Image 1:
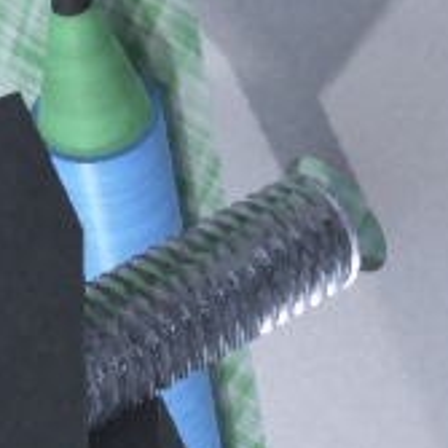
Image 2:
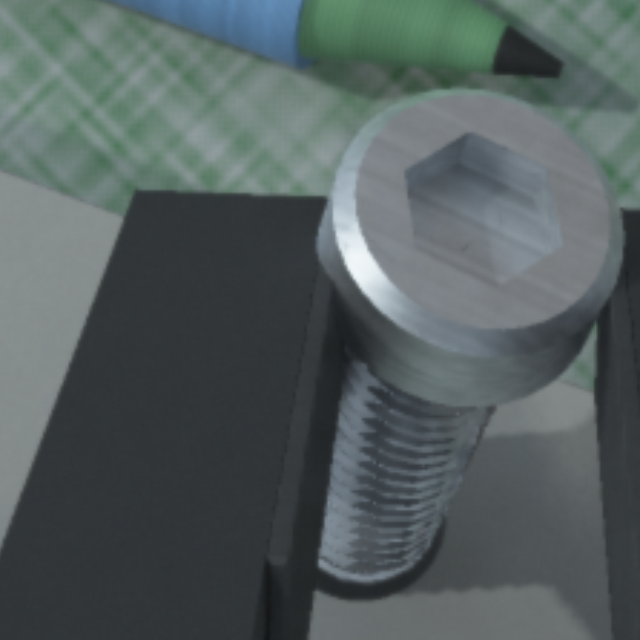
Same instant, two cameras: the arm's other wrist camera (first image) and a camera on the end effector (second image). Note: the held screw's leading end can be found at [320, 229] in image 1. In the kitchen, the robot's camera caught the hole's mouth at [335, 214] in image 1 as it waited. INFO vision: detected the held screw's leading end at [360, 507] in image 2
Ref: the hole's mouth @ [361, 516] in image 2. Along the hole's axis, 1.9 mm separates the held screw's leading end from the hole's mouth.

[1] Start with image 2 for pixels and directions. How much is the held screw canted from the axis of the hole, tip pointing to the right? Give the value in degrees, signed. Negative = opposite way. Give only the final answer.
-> -11
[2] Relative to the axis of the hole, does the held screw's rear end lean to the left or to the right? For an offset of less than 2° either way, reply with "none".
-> right
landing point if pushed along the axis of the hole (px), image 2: [360, 520]
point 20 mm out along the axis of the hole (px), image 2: [355, 365]
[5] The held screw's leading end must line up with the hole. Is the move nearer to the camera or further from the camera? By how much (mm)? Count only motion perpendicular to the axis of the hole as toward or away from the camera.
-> further, 0.2 mm
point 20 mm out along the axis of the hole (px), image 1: [145, 369]
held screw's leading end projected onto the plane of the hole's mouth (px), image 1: [337, 215]
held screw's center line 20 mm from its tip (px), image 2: [421, 359]
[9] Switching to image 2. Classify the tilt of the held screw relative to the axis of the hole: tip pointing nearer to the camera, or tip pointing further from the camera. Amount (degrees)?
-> further, 1°
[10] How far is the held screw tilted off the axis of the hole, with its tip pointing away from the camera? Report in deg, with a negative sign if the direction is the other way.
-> 1
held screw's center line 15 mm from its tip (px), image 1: [167, 313]
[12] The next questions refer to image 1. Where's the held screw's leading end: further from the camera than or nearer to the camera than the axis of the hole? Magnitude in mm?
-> nearer, 0.2 mm
